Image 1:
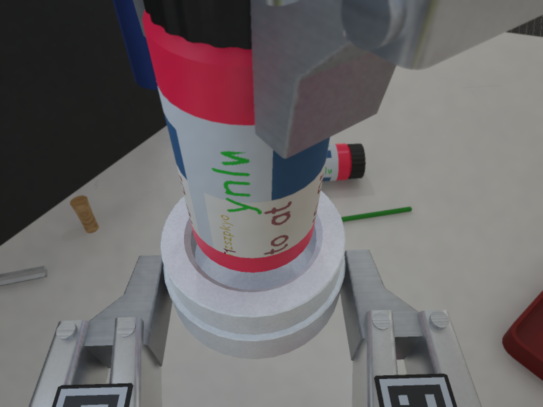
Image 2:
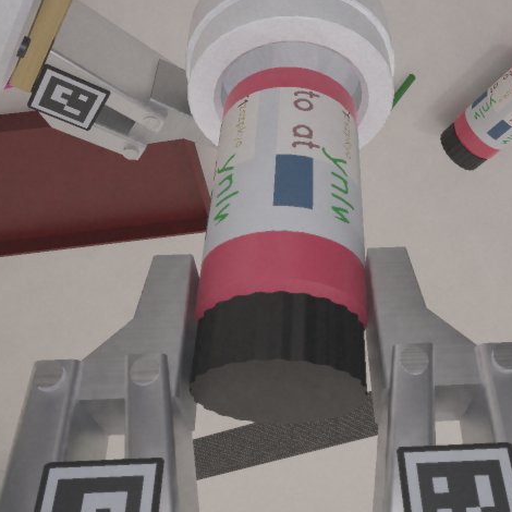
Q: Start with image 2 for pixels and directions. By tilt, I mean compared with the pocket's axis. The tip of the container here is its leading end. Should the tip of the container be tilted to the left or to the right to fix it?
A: The tip should be tilted to the left.
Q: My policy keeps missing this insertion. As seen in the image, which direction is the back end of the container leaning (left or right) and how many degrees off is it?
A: Left, 3 degrees
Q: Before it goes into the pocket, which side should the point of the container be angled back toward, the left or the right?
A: It should be angled back toward the left.
